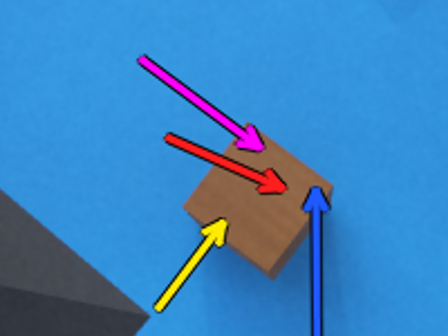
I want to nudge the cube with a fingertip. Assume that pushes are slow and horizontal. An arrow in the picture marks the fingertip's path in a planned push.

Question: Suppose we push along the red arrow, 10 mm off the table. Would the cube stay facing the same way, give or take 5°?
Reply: No
